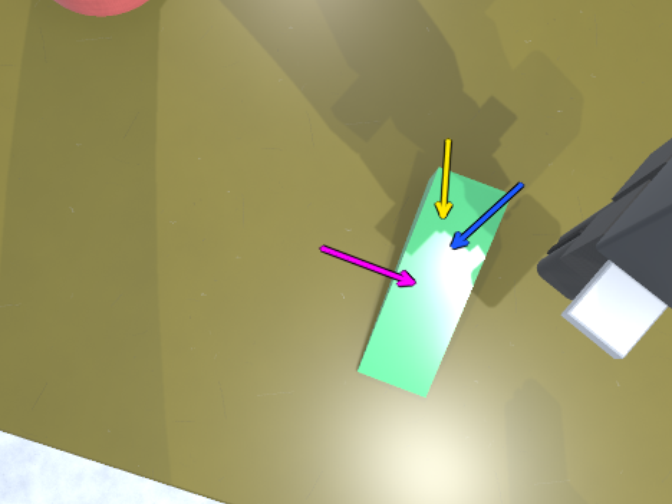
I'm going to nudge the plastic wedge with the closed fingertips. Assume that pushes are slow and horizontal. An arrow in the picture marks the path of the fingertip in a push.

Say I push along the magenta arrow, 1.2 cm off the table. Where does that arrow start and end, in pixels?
From (322, 248) to (412, 282)

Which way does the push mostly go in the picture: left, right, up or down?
right

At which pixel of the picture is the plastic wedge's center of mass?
(439, 260)

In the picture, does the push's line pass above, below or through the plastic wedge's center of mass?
Below it

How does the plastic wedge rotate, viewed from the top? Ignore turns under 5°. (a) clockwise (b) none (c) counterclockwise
c
